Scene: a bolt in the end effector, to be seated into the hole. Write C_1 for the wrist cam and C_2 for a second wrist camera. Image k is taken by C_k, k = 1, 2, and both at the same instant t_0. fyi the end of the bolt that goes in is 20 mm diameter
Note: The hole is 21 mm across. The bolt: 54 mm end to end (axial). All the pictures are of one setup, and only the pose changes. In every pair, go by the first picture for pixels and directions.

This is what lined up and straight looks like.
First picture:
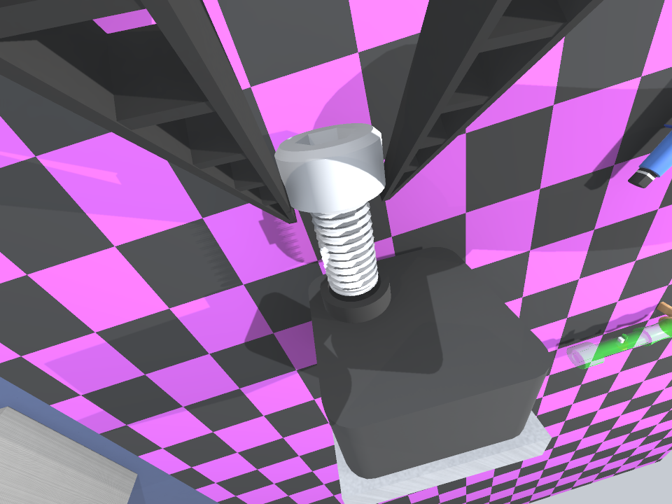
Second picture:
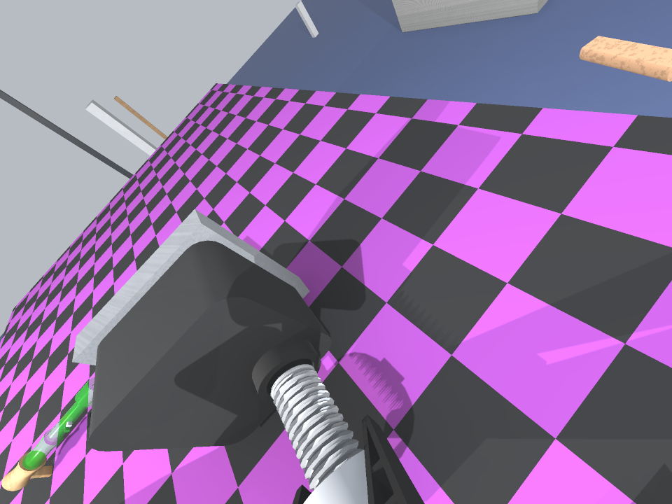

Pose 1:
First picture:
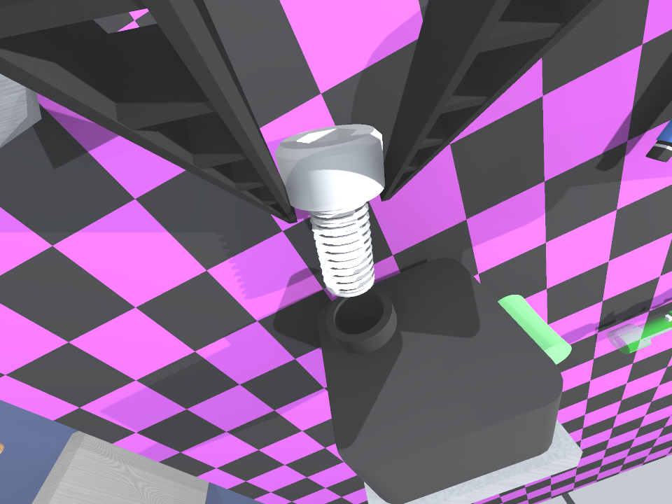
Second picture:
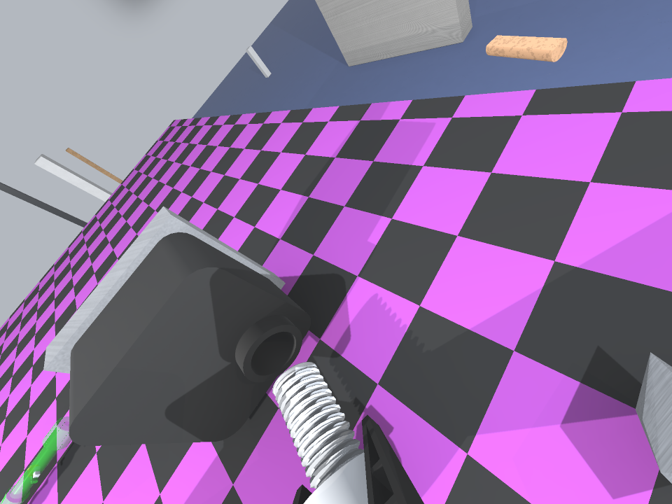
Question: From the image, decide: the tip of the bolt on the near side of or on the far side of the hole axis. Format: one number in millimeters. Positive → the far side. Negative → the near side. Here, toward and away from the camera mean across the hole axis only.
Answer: +5.0
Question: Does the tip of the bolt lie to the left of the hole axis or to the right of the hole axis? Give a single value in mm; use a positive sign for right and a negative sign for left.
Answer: +2.3
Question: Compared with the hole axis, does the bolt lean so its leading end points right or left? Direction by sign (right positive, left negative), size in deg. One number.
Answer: -12.4
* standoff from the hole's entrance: 11.9 mm

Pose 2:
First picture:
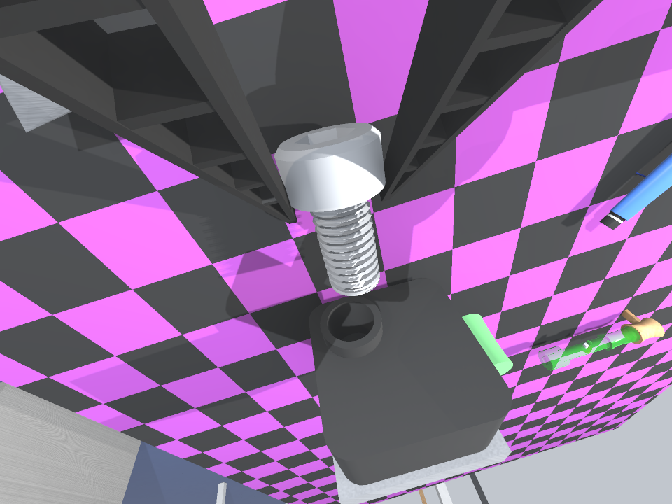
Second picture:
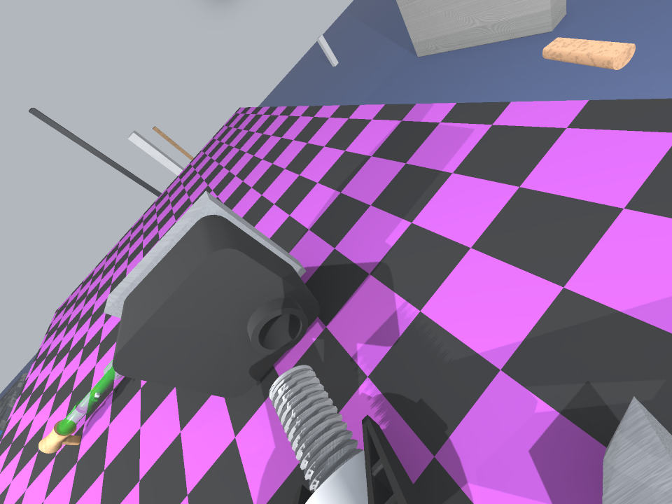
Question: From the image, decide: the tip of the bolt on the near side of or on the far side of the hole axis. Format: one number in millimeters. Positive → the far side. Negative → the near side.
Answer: +0.4
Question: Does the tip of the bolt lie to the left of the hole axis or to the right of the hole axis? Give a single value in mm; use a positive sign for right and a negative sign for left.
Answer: +5.2
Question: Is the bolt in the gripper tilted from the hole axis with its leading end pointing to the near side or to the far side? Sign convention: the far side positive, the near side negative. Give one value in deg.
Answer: -6.8
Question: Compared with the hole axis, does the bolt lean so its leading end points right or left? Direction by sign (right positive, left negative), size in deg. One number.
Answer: +1.3
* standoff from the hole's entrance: 24.3 mm

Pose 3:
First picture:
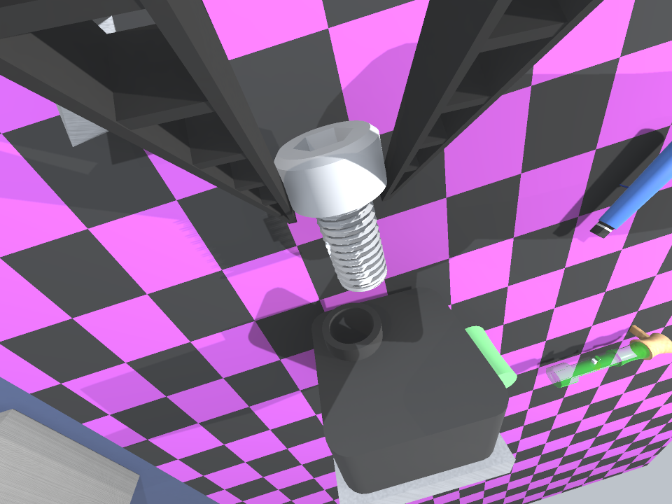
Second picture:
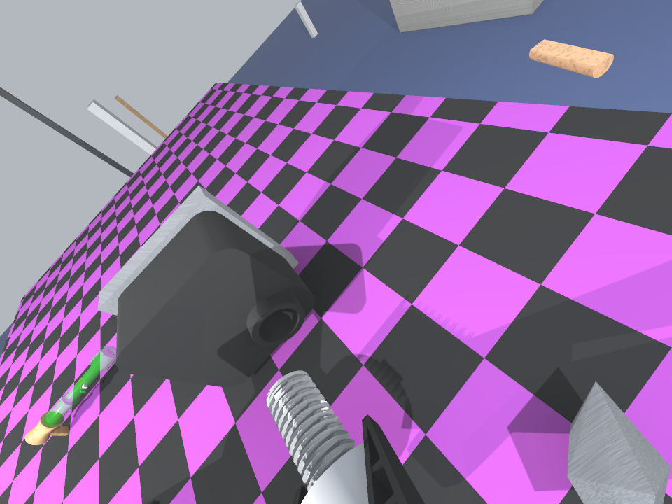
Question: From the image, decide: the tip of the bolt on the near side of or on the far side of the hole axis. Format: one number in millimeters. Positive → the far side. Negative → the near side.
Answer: -2.0
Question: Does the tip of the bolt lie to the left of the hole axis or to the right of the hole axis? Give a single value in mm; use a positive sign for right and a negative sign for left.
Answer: +9.1
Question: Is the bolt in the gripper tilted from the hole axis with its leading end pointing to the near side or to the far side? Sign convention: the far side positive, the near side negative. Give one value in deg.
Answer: +3.1
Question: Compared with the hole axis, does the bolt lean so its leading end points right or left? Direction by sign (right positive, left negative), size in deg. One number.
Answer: +5.2
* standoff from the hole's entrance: 29.6 mm

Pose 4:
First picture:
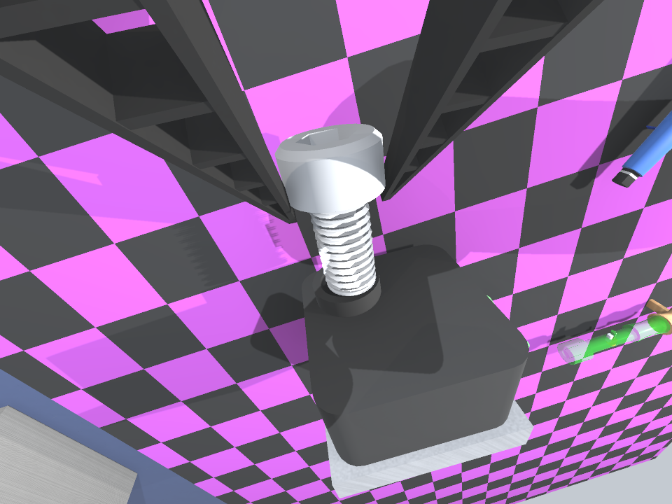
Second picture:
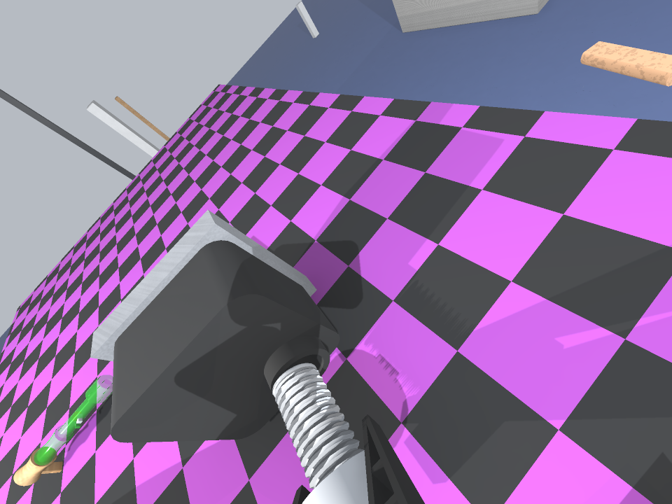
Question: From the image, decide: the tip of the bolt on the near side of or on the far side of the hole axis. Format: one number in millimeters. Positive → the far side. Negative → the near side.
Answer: -4.1
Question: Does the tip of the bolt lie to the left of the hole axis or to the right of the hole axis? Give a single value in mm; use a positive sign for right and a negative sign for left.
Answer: +2.2
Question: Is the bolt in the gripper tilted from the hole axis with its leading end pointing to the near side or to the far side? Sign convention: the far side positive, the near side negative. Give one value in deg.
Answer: +0.5
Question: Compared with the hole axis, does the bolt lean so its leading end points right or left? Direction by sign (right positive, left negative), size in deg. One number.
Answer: -1.2
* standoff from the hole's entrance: 2.1 mm

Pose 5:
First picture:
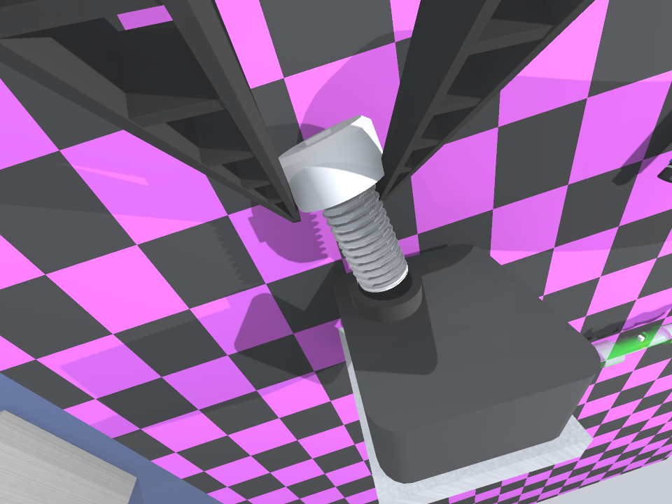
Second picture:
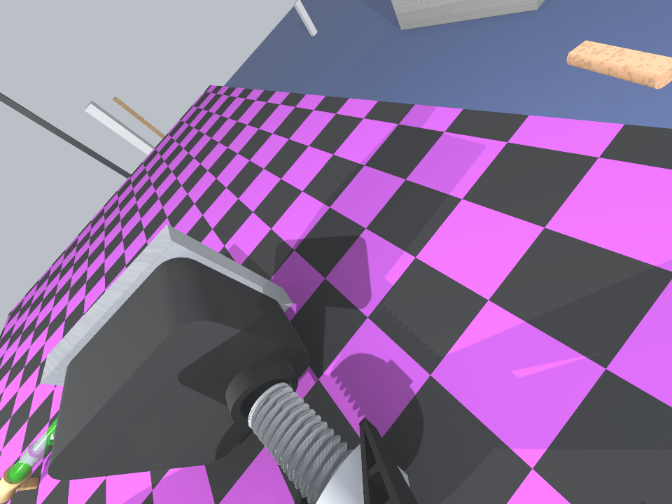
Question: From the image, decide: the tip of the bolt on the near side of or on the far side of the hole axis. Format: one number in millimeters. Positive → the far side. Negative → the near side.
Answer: 0.0
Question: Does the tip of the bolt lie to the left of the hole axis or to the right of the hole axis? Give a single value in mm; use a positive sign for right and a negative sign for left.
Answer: 0.0
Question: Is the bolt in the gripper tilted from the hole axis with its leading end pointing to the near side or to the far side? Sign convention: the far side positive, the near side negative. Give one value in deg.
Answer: -4.1
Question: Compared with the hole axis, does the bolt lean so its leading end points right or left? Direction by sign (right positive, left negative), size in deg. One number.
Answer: +15.1
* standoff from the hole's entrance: 2.6 mm
